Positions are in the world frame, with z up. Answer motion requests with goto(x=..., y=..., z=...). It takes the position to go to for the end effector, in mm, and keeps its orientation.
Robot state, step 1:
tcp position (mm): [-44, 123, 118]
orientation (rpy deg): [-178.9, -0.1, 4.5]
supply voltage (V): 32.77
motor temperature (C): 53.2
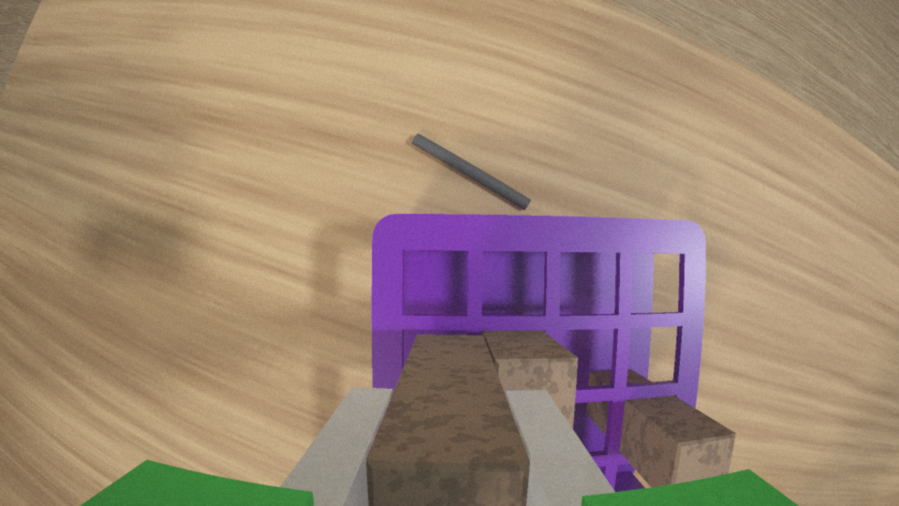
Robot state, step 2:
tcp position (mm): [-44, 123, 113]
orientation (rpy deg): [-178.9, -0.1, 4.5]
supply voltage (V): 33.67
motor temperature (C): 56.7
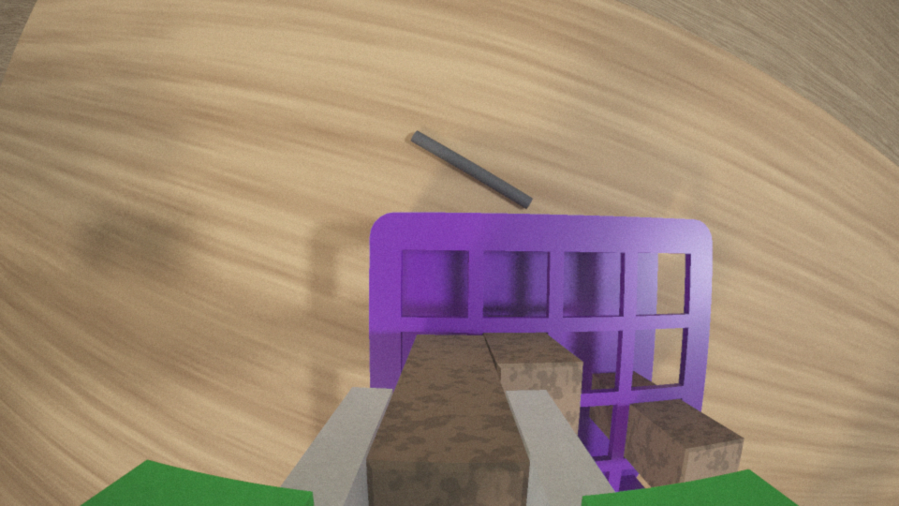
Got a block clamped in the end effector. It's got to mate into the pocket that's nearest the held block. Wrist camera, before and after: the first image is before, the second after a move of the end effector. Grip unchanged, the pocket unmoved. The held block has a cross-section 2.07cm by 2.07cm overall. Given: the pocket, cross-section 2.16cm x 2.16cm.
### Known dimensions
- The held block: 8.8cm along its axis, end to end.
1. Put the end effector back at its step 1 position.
goto(x=-44, y=123, z=118)
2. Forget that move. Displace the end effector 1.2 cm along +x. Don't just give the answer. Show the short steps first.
Now at [-44, 123, 113]
Move by [12, 0, 0]
x: -44 + 12 = -32
y: 123 + 0 = 123
z: 113 + 0 = 113
So: goto(x=-32, y=123, z=113)
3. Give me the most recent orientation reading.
[-178.9, -0.1, 4.5]
